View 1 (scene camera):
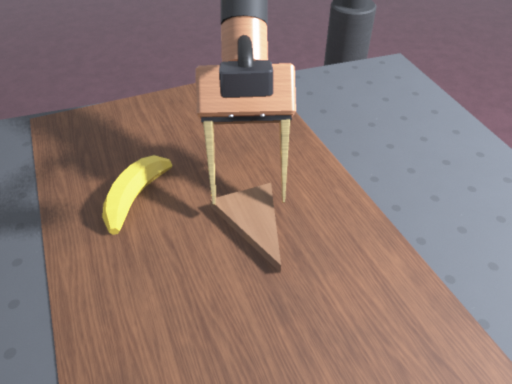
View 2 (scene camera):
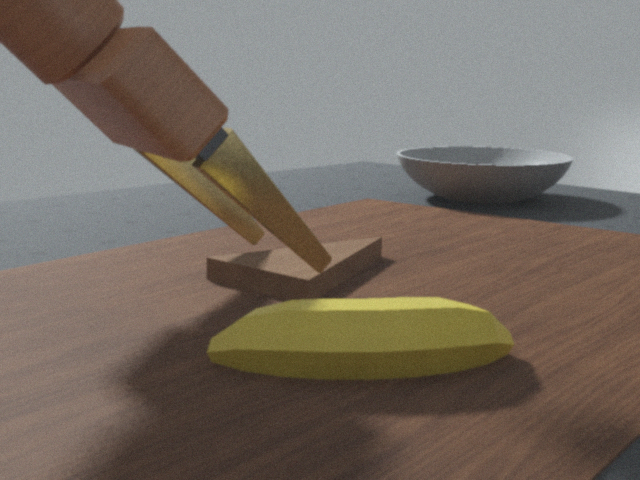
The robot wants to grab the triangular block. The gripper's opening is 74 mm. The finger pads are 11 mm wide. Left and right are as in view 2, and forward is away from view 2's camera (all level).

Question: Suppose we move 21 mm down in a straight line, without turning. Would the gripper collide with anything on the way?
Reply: Yes.
